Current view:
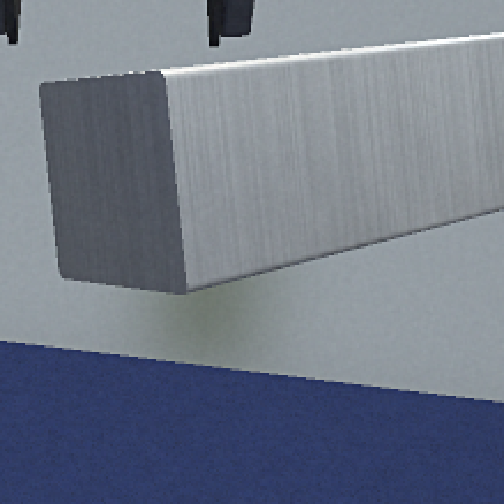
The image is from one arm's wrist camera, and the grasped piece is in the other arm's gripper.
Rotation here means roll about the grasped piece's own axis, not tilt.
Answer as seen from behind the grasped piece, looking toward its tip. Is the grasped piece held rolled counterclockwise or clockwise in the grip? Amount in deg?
clockwise, 5.9 degrees
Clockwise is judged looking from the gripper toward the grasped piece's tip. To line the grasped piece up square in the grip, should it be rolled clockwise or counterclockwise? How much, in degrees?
counterclockwise, 5.9 degrees
